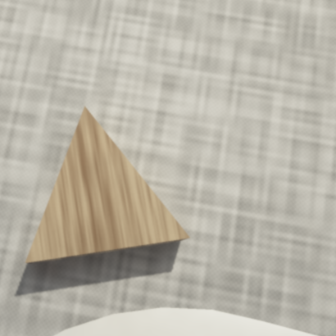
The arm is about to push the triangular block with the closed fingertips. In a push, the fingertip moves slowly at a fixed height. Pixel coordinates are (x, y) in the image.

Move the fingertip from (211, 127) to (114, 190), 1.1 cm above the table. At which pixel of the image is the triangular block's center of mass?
(99, 203)

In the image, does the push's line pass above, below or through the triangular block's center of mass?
Through it

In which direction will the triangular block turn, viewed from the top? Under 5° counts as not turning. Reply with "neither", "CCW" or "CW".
neither
